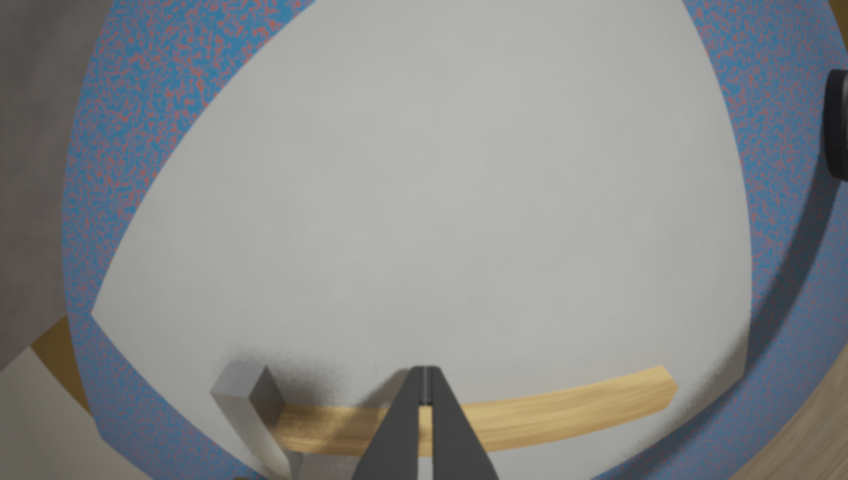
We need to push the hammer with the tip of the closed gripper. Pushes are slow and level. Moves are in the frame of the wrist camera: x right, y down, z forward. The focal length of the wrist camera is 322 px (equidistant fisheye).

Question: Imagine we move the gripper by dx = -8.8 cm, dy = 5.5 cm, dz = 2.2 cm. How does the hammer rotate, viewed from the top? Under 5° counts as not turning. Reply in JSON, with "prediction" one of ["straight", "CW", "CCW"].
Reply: {"prediction": "straight"}

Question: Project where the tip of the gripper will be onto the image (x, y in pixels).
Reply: (274, 427)

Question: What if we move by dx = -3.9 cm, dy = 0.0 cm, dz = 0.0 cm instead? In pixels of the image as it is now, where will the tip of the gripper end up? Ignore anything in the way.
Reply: (337, 365)

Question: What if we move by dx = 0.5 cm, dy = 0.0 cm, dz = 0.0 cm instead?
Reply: (437, 368)
